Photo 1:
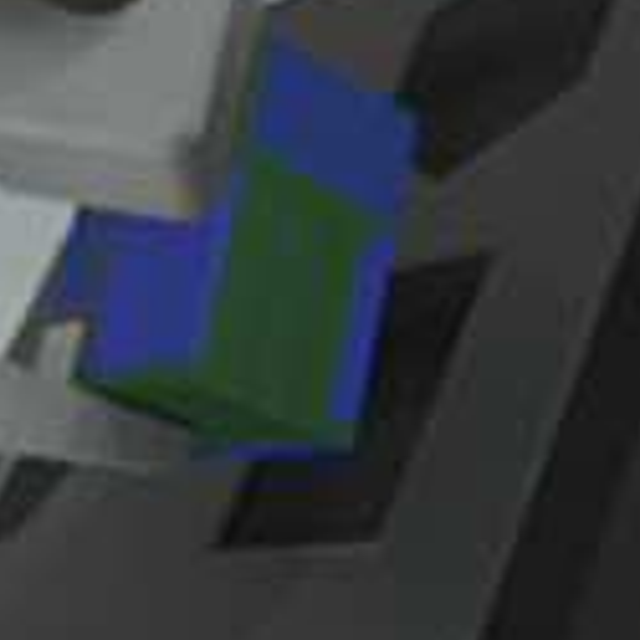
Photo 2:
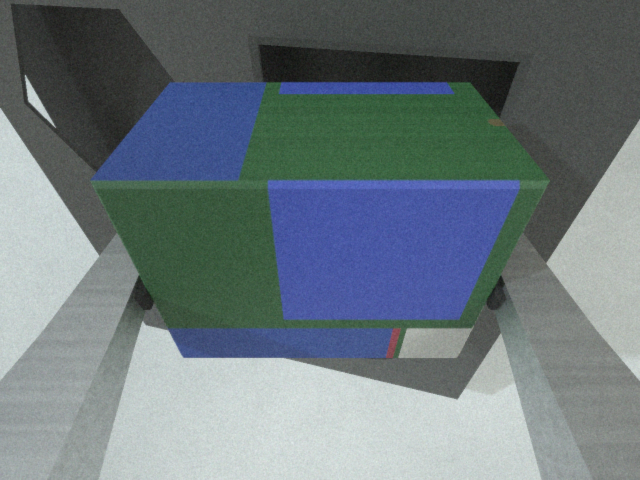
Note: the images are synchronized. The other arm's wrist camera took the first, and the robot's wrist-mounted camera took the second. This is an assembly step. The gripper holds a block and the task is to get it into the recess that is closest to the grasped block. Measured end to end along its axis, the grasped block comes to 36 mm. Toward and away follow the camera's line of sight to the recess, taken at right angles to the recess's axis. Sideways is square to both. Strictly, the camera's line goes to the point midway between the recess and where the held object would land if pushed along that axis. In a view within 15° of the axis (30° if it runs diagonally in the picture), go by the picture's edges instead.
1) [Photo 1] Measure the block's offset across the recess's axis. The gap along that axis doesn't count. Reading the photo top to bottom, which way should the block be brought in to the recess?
Toward the bottom
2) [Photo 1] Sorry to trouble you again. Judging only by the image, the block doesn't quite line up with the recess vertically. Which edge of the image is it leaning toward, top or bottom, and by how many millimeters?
Top, 8.5 mm
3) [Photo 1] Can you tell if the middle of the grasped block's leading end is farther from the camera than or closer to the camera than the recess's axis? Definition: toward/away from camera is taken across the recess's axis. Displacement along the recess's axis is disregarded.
farther
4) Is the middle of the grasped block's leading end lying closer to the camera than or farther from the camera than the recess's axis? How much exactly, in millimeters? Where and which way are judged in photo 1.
farther, 4.5 mm
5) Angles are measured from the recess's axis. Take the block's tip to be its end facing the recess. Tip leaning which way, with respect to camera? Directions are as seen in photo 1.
Away from the camera.
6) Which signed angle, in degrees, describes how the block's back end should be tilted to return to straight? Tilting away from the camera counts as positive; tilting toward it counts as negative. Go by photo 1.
+9°
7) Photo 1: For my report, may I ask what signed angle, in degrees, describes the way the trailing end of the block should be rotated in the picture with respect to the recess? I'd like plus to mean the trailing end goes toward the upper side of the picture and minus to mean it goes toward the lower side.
+12°
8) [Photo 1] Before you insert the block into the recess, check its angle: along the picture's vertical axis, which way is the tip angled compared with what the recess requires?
Up
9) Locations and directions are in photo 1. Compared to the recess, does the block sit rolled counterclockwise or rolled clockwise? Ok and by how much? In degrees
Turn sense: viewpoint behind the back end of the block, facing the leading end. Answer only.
clockwise, 1 degree
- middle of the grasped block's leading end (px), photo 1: (298, 296)
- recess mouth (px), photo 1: (347, 399)
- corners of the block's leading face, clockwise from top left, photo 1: (252, 166), (415, 125), (351, 446), (188, 457)
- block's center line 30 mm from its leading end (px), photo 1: (168, 233)
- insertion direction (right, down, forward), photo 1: [0.69, 0.53, 0.48]
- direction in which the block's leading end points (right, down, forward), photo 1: [0.75, 0.31, 0.59]
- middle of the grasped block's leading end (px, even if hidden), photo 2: (320, 176)
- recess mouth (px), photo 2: (371, 143)
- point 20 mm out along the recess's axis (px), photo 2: (358, 186)
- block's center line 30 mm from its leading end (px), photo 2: (320, 268)
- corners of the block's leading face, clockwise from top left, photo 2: (176, 84), (463, 84), (421, 241), (218, 241)
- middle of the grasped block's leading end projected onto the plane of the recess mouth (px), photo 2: (336, 138)
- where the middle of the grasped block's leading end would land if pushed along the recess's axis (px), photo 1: (368, 354)
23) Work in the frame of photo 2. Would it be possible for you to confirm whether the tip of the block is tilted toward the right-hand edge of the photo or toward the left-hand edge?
It is tilted toward the left-hand edge.
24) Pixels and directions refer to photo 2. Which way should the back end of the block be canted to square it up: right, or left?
It should be canted left.
